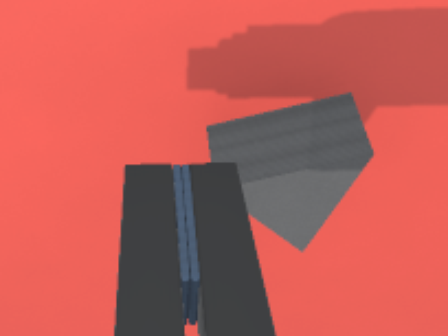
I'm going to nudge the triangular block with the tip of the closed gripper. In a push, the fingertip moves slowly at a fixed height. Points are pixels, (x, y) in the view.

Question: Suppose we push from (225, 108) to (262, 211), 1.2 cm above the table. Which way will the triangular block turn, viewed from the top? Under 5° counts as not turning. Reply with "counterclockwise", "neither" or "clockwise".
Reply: counterclockwise

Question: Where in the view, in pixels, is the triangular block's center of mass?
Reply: (288, 167)
